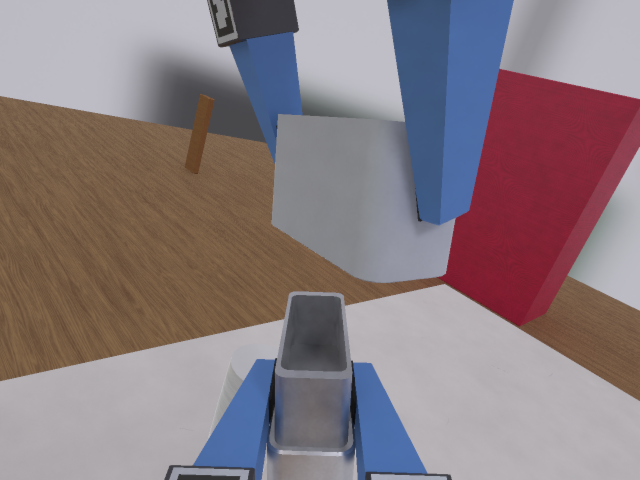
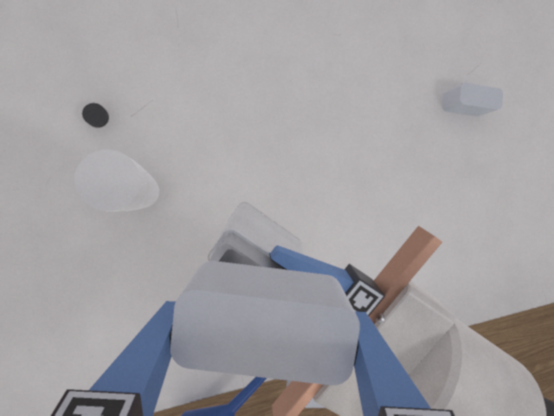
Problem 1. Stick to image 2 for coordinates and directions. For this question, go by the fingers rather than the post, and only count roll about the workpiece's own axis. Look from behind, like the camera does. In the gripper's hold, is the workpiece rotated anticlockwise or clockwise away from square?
It's rotated clockwise by 4 degrees.
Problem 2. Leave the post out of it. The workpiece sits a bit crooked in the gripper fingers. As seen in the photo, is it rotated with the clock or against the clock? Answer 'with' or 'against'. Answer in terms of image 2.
with
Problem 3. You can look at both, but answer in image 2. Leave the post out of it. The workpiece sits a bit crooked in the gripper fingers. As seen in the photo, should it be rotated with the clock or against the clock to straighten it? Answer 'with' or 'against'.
against
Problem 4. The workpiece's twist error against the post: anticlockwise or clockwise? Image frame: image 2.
The twist error is anticlockwise.
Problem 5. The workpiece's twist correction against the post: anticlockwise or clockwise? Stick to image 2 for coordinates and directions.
The twist correction is clockwise.
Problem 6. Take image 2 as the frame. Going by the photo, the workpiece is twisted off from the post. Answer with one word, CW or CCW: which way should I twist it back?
CW
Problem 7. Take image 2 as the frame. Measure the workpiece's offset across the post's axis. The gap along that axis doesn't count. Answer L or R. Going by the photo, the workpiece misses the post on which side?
R
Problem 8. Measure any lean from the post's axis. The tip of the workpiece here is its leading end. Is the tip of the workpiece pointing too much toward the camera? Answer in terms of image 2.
No
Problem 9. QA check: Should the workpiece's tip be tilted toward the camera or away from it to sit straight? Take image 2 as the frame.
The tip should be tilted 4° toward the camera.
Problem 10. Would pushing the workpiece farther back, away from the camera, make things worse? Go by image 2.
No
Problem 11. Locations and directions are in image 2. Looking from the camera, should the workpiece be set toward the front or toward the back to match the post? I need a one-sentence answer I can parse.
It should be set toward the back.
